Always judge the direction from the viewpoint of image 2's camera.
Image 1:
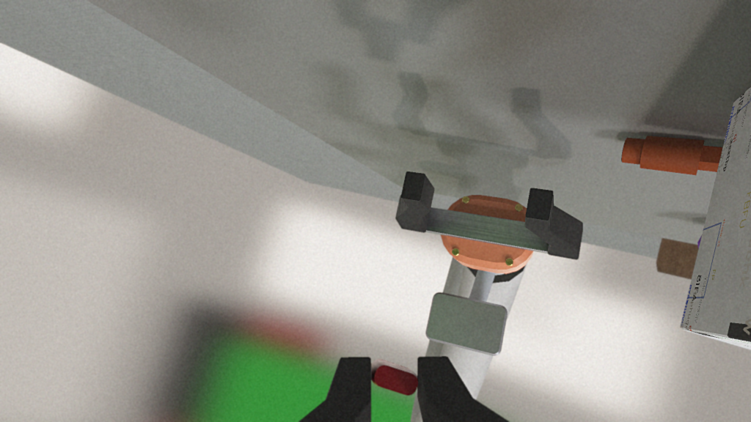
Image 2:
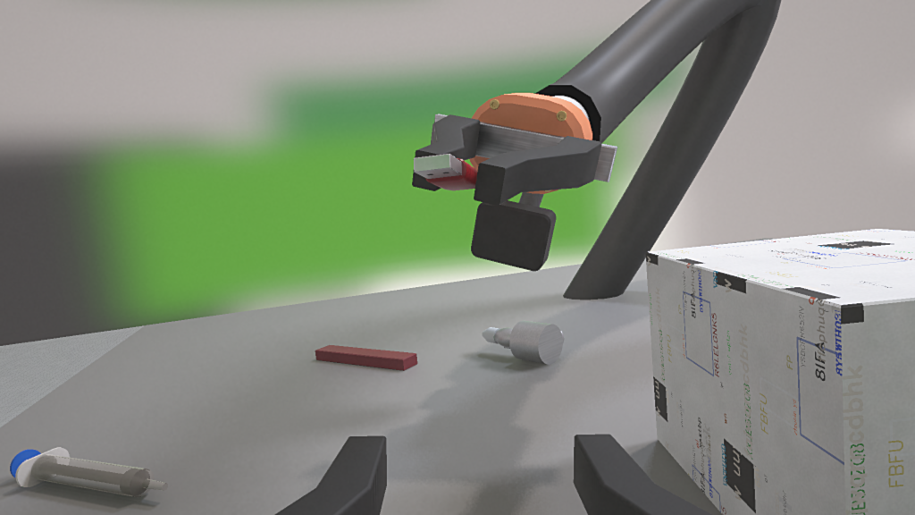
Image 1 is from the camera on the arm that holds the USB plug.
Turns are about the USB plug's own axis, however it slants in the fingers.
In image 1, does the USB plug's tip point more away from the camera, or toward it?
Away
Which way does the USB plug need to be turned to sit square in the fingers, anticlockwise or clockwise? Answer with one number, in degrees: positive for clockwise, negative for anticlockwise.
17
